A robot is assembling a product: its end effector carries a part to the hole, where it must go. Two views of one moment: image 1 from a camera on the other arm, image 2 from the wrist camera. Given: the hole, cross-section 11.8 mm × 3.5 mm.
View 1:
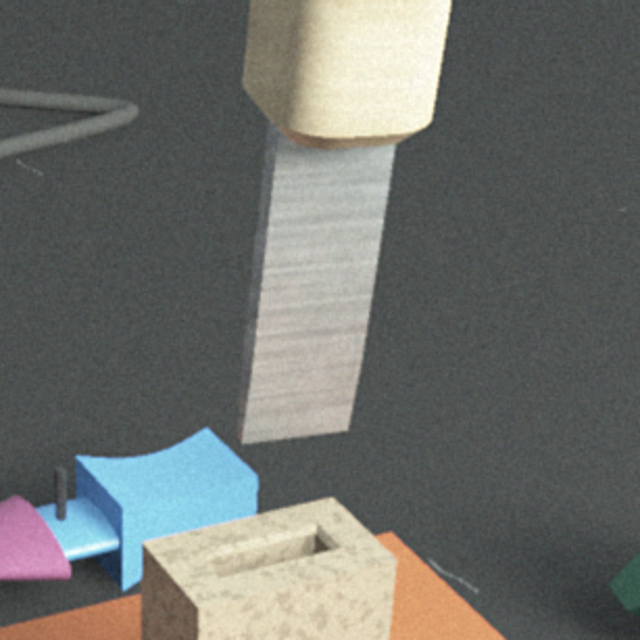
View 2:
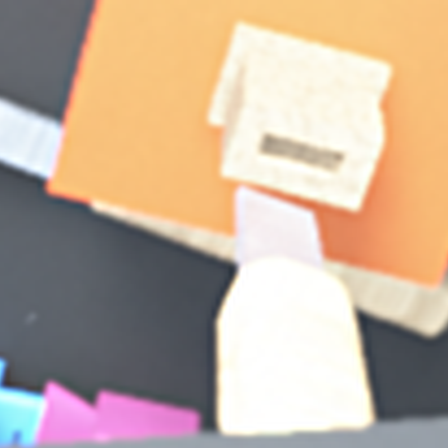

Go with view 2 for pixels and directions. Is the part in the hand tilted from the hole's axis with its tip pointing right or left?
left
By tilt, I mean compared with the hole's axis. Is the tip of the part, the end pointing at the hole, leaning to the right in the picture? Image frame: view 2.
No
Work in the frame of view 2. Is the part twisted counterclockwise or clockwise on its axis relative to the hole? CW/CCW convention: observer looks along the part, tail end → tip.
clockwise
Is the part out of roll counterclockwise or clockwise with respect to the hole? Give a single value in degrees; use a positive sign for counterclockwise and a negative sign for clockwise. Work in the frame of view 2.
-6.4
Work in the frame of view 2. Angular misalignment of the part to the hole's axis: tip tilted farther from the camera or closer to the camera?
farther
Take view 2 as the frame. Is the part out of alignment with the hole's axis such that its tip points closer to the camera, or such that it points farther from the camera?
farther
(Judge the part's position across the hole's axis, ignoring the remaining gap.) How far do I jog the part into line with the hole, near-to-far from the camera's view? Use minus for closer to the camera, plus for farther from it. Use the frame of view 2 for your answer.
-1.6 mm
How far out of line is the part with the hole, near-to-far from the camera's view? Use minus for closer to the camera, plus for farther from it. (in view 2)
+1.6 mm
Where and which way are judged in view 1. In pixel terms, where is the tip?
(292, 433)
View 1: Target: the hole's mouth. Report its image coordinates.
(269, 550)
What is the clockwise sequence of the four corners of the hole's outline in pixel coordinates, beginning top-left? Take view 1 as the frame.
(204, 554), (315, 528), (334, 546), (221, 573)
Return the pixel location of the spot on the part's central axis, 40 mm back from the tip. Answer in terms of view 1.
(348, 12)
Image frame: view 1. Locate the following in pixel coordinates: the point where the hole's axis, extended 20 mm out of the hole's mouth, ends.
(281, 356)
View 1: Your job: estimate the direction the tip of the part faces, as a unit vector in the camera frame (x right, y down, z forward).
[-0.13, 0.78, 0.61]
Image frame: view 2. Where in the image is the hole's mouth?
(302, 156)
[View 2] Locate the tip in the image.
(274, 203)
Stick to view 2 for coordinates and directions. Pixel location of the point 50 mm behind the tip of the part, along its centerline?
(293, 395)
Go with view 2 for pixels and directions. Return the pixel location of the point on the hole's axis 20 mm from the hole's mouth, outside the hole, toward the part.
(306, 228)
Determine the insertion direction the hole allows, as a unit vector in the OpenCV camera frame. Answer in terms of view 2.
[-0.02, -0.38, 0.92]
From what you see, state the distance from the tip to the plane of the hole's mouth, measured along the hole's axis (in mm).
10.2 mm
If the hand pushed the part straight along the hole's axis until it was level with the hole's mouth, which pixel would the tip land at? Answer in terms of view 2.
(273, 167)
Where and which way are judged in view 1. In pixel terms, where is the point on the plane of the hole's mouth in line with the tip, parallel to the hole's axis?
(286, 527)
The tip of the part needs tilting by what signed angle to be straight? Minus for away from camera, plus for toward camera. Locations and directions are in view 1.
+5.1°
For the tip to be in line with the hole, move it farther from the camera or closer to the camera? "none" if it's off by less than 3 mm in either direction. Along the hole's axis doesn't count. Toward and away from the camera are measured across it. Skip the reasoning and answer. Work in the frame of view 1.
closer
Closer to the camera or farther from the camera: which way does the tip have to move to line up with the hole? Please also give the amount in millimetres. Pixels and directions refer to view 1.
closer, 4.2 mm
